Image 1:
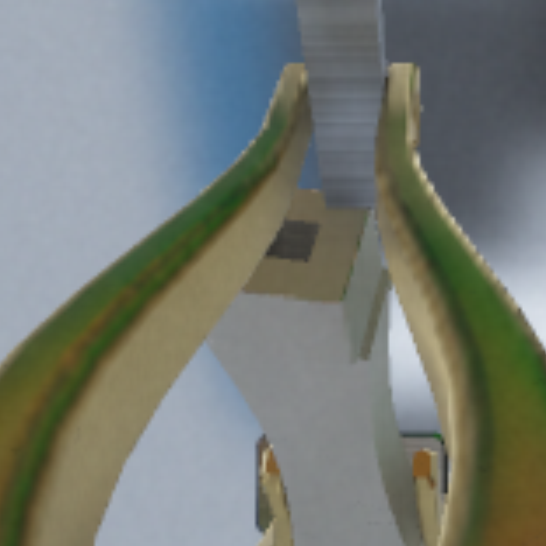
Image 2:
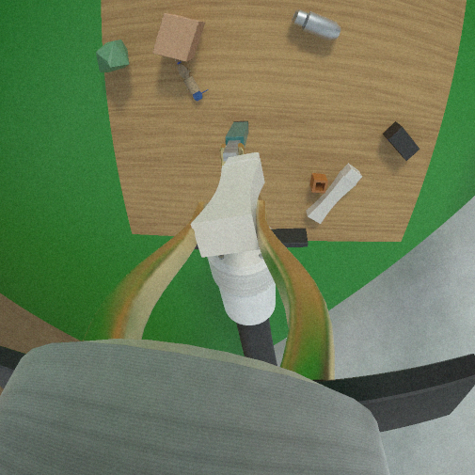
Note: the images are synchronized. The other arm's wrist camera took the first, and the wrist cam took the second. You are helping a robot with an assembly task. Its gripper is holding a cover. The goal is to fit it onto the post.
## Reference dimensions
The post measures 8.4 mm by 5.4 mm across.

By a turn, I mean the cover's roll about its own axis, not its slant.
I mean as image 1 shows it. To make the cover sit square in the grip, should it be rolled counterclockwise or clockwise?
counterclockwise
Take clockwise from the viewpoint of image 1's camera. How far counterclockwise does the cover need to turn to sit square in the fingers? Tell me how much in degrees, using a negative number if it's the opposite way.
9
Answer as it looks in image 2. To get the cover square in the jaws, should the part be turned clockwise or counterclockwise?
clockwise
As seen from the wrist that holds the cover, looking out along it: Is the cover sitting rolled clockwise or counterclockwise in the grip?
counterclockwise
